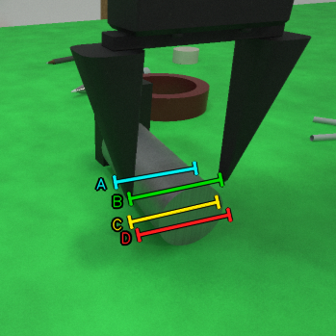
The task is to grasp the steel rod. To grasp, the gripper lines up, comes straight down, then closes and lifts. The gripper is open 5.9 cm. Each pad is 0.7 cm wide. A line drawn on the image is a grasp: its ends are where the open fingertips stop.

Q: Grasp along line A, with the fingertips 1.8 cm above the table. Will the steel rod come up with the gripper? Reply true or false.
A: true
